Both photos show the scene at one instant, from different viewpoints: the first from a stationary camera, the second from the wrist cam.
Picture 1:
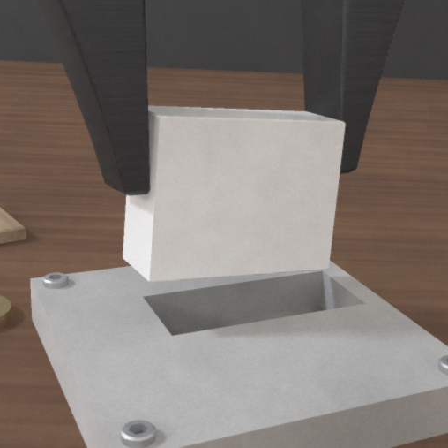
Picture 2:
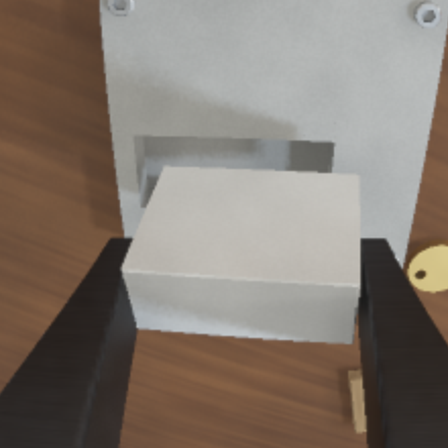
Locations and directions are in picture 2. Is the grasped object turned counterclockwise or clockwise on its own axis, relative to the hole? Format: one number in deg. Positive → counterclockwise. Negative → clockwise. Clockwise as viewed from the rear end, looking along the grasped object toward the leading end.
3
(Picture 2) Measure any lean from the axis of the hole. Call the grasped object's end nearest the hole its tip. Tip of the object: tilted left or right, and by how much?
Right by 4°
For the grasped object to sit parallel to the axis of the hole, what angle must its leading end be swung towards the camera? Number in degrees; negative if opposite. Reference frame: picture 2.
-4
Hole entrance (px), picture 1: (254,300)
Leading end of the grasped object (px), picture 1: (227,265)
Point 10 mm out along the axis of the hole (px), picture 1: (256,263)
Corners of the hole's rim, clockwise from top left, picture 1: (142,296), (322,270), (365,303), (171,335)
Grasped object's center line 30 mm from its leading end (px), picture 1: (238,144)
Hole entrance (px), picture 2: (232,175)
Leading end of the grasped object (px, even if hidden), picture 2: (261,198)
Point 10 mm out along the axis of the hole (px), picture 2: (229,196)
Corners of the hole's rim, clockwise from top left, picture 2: (133,135), (334,142), (327,214), (140,207)
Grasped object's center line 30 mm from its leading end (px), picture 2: (244,284)
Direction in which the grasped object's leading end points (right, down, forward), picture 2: [0.09, -0.65, 0.76]
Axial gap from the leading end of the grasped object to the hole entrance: 10.7 mm
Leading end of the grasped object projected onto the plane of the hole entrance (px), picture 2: (262,176)
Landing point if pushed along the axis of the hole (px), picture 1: (226,304)
